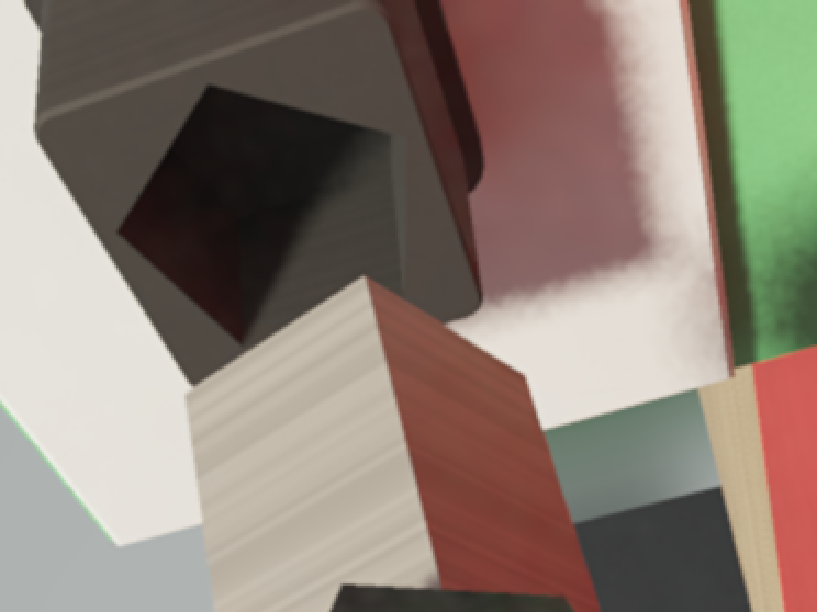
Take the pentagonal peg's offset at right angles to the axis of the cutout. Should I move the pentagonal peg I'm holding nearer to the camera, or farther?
I should move it farther.
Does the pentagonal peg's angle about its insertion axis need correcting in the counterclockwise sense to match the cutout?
Yes.
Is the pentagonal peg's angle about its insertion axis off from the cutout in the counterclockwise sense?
No.
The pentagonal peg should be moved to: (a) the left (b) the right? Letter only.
a
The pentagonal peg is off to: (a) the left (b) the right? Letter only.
b
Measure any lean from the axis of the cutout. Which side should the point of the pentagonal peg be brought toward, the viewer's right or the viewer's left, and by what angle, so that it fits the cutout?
The viewer's right, 6°
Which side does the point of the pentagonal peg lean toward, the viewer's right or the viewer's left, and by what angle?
The viewer's left, 6°
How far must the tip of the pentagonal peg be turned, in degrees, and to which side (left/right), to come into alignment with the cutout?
6 degrees, right
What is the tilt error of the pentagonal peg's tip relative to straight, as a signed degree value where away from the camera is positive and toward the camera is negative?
+2°
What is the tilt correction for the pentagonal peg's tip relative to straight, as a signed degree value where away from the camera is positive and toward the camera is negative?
-2°
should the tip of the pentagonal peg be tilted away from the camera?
no
